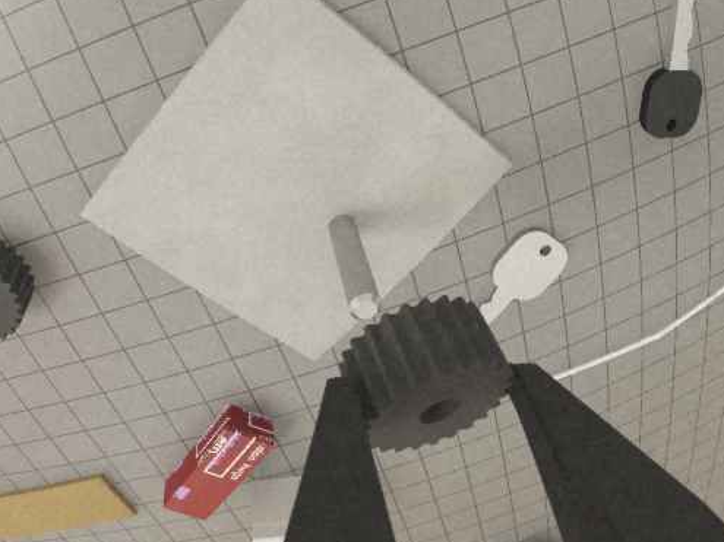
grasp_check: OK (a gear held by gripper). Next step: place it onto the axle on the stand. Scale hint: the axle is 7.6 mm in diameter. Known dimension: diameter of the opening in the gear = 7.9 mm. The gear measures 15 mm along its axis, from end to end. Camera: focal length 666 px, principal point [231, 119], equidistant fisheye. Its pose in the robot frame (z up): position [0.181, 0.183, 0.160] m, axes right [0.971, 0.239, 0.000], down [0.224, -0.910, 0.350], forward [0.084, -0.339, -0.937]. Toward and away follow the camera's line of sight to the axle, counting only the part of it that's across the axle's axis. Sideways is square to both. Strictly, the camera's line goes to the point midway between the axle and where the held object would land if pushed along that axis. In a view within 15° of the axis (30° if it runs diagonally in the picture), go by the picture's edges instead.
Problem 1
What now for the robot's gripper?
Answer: Tilt the gear's tail end 5° left and 17° towards the camera, pivoting on its leading end. Shift the gear 6.5 mm left and 8.4 mm away from the camera. Then guide it straight on.
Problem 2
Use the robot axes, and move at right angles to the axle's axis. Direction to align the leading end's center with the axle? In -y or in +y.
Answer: -y
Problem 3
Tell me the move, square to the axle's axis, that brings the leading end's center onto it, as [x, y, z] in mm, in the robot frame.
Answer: [-0.6, -10.6, 0.0]
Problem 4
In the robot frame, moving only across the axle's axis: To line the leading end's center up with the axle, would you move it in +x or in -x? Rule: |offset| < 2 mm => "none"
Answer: none
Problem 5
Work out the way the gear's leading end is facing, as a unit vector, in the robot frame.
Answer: [-0.23, 0.20, -0.95]
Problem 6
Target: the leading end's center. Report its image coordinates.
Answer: [411, 346]
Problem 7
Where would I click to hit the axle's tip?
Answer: [366, 310]
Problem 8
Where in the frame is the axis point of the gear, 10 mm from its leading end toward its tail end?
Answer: [430, 389]
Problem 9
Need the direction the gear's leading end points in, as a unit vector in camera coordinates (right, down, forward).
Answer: [-0.18, -0.56, 0.81]
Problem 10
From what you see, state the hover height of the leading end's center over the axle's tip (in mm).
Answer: 25.2
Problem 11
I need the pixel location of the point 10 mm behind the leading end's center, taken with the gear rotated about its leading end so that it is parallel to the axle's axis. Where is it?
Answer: [423, 381]
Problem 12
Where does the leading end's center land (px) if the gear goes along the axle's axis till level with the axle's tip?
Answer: [385, 272]
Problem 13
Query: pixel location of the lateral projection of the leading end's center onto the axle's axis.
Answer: [388, 386]
